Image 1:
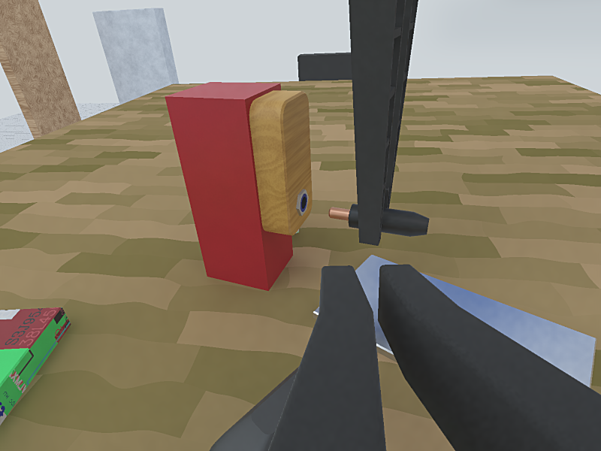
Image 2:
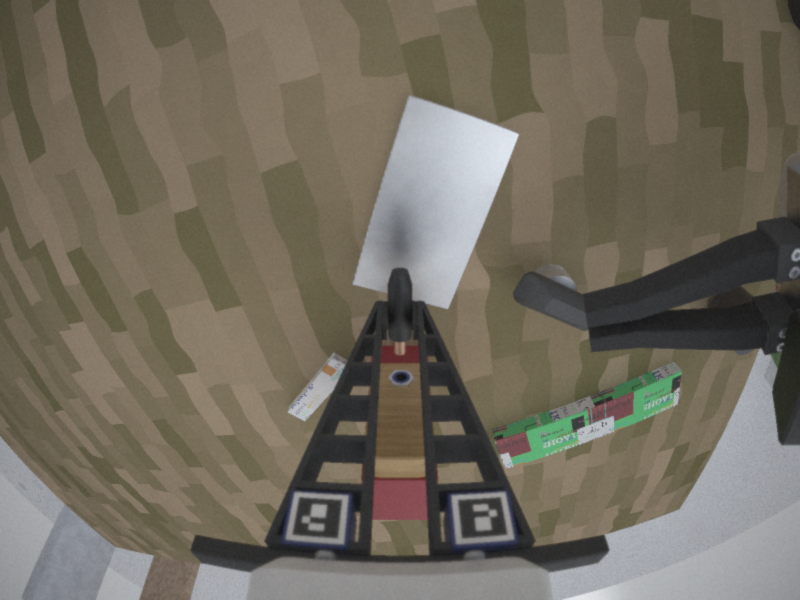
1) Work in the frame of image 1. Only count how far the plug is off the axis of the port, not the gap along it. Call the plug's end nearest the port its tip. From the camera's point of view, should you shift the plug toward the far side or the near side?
The near side
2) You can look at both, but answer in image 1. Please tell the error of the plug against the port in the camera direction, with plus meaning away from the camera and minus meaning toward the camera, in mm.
+2.3 mm
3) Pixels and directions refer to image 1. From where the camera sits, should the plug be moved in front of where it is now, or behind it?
in front
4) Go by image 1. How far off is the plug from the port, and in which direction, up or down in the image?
2.9 mm down
